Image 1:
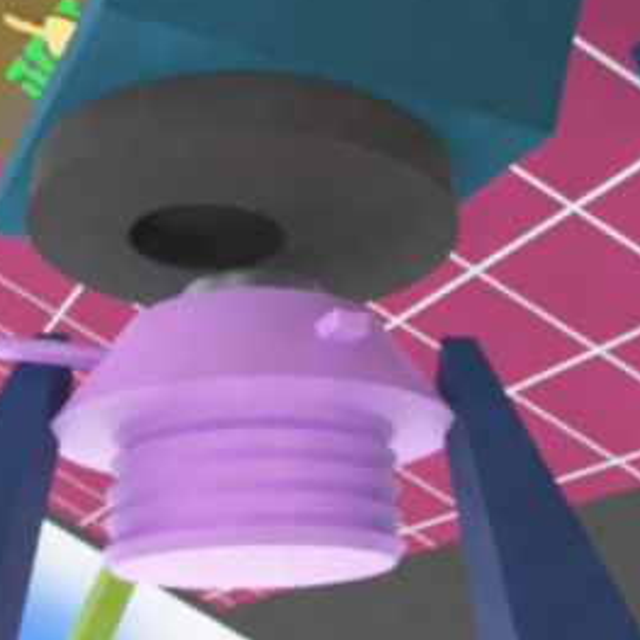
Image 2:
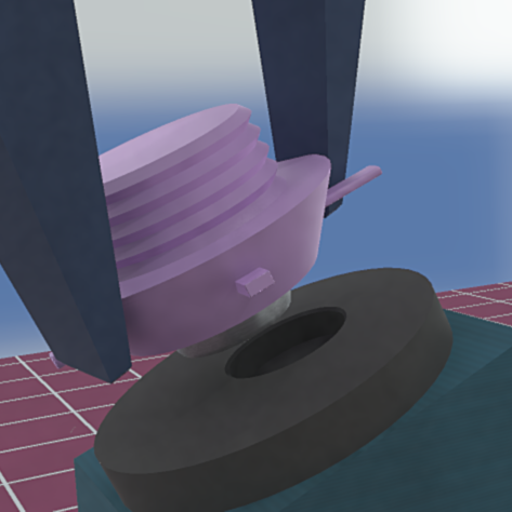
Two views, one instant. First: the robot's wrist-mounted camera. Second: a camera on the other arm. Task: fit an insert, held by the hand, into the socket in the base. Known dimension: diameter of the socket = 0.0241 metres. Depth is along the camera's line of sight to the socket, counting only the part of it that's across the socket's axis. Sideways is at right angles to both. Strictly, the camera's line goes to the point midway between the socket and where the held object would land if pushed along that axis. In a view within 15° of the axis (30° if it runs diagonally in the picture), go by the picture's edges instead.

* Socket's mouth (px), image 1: [207, 240]
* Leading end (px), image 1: [254, 297]
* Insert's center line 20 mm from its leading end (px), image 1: [254, 435]
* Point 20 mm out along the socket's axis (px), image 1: [200, 368]
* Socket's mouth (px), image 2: [285, 340]
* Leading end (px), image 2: [236, 323]
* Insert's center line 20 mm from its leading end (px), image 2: [185, 230]
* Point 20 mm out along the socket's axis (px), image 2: [240, 250]
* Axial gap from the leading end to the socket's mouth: 9 mm
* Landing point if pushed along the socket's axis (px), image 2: [256, 363]
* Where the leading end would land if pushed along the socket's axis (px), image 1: [255, 243]
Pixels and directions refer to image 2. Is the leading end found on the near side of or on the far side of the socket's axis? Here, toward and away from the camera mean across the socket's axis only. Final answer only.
Near side
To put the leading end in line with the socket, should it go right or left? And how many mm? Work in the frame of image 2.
Right, 7 mm
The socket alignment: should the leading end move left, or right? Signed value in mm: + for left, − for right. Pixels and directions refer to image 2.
-7
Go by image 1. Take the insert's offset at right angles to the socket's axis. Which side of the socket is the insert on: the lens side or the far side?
the far side
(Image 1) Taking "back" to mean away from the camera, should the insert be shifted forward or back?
forward
